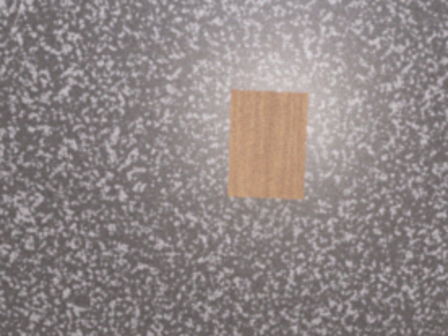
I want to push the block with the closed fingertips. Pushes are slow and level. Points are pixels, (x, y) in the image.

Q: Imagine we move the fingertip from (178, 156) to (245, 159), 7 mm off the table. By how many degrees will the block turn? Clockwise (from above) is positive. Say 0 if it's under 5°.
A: -12
